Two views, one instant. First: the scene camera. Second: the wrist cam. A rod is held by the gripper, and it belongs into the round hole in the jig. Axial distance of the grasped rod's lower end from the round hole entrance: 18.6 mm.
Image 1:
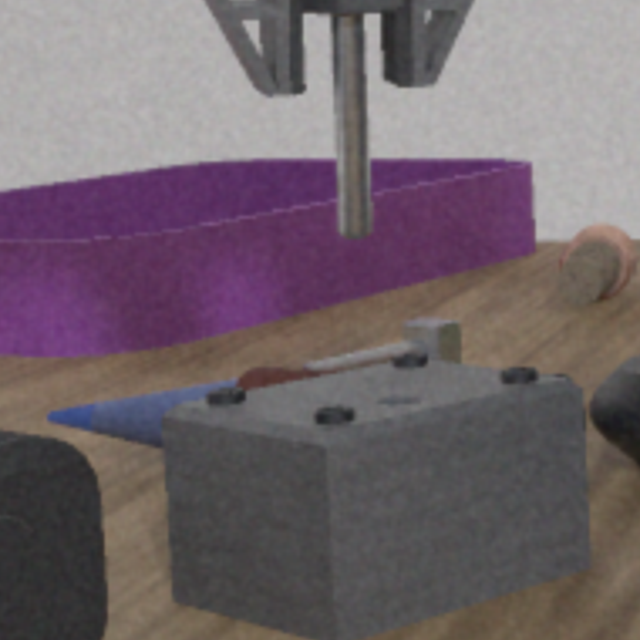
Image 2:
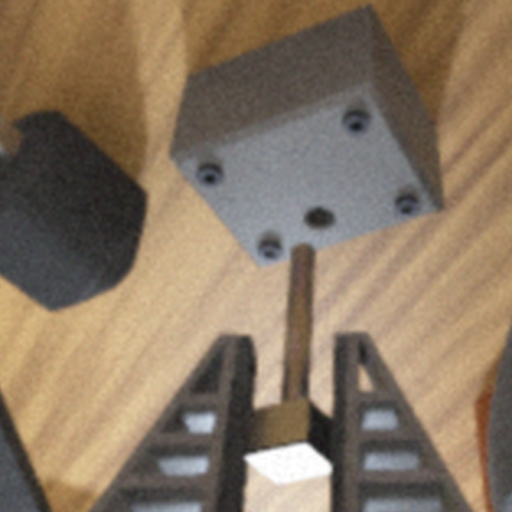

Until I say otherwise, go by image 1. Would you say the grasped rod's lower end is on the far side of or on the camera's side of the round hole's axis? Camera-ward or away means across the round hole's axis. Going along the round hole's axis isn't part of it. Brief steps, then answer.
Image 1: tip at [356, 236], round hole at [400, 400]
Image 2: tip at [303, 247], round hole at [319, 219]
Let g be the gap along the axis, d the offset away from image 1's camera, and s the offset to the right in image 1
s ≈ -4.3 mm
In image 1 it looks 20.5 mm out along the axis: 0.98 g + 0.18 d = 20.5
In image 2 it looks 4.6 mm out along the axis: 0.72 g - 0.68 d + 0.11 s = 4.6
Solving: g = 18.7 mm, d = 12.3 mm
Answer: far side

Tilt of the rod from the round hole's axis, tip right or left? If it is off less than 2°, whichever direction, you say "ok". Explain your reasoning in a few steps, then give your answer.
Tip at [356, 236]
20 mm back along its center line: [349, 76]
If it were straight, that would be at [347, 75]
The difference has a component of 2.4 px right
At about 8.37 px/mm, that's 2.4 / 8.37 = 0.3 mm
Its tail end leans asin(0.3 / 20) = 1° that way, so its tip points left
Answer: ok
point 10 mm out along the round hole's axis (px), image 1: [396, 317]
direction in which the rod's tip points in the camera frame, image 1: [0.00, 0.98, 0.18]
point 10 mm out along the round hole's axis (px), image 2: [317, 260]
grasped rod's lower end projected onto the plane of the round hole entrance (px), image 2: [308, 166]
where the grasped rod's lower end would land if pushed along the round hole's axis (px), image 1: [364, 384]
